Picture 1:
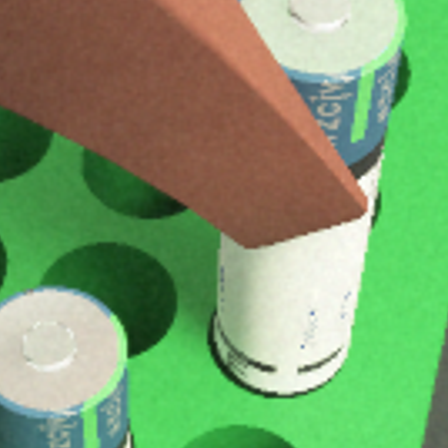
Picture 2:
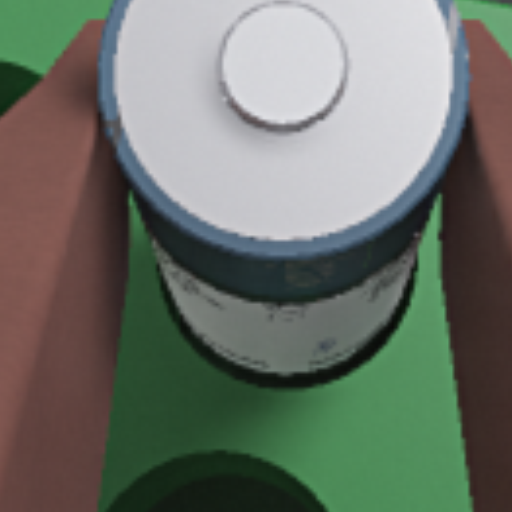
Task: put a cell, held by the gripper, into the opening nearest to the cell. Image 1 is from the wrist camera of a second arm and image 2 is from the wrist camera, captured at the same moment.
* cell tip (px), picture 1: (282, 336)
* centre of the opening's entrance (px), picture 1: (278, 337)
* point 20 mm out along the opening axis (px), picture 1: (287, 255)
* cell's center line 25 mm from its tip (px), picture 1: (294, 231)
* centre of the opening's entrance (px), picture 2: (287, 254)
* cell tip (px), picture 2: (286, 246)
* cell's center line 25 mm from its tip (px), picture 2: (285, 194)
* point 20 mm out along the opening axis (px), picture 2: (287, 214)
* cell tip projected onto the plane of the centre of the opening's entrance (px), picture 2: (286, 246)
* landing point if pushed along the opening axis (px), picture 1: (282, 337)
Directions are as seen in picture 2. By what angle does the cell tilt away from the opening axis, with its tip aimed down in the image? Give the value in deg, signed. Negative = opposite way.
0
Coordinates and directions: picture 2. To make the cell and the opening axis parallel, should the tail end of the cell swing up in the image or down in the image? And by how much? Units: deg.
0 deg
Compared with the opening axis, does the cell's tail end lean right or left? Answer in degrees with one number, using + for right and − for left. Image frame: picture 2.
0
